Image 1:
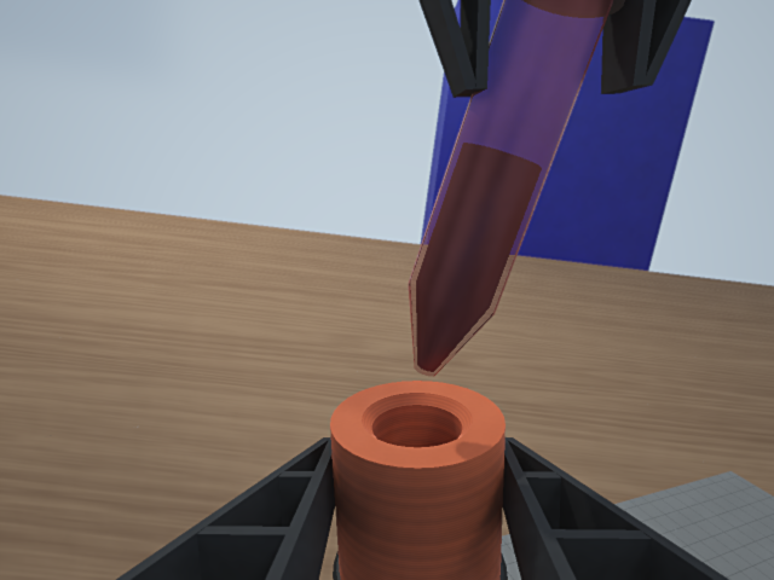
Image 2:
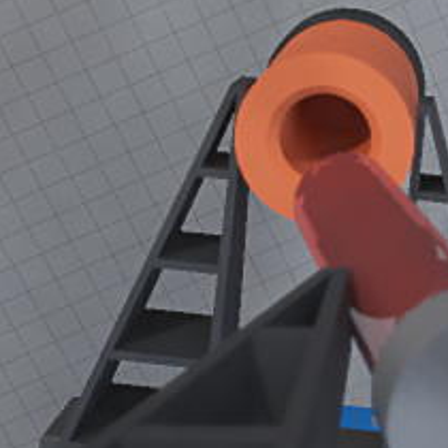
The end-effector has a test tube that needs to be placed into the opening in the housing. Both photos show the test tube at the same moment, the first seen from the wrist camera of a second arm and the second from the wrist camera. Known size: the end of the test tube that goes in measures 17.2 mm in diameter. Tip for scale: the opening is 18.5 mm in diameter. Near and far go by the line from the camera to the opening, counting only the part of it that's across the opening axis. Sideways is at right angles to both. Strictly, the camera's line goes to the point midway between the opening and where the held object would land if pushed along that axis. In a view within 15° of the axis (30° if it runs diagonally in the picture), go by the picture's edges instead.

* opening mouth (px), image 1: (416, 417)
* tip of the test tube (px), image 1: (424, 371)
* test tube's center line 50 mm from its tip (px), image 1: (516, 114)
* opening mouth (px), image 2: (323, 141)
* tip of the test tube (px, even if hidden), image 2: (324, 172)
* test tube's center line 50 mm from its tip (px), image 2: (405, 292)
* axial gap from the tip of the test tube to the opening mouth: 11 mm
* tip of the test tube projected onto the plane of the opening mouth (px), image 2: (331, 153)
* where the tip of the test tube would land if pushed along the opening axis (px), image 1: (425, 422)
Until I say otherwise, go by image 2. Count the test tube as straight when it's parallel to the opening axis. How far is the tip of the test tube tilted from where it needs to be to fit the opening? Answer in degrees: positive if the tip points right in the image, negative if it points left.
-18°
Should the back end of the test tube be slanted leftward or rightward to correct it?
It should be slanted leftward.
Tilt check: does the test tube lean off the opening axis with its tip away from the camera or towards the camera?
away
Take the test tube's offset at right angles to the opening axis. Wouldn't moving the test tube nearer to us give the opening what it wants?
Yes
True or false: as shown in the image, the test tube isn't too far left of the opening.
True
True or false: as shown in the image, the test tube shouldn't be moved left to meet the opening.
False
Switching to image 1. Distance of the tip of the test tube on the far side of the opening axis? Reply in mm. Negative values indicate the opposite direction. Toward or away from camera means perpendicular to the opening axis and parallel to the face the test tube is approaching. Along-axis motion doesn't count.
-2
